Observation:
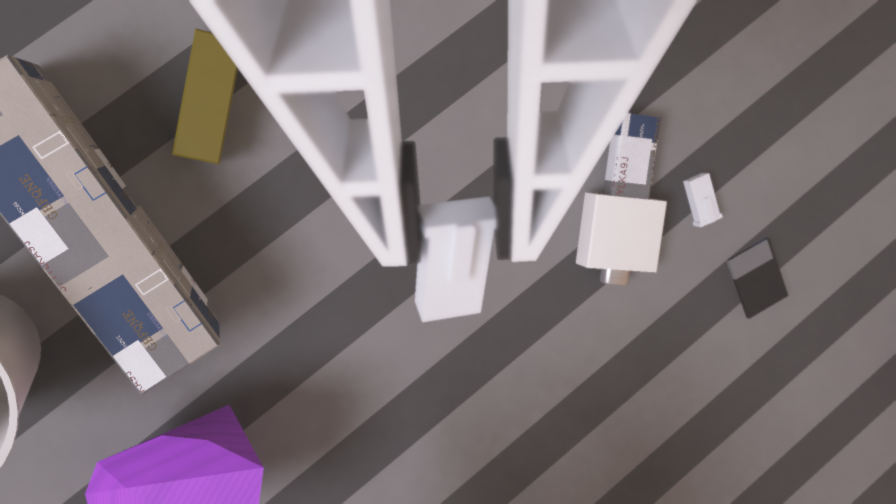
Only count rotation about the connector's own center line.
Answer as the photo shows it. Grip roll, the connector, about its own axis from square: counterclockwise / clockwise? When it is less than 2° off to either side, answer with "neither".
Counterclockwise
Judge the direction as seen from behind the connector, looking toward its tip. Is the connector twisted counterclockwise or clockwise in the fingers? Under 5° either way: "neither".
Counterclockwise
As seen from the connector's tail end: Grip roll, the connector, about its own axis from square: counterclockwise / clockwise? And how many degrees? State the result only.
15° counterclockwise
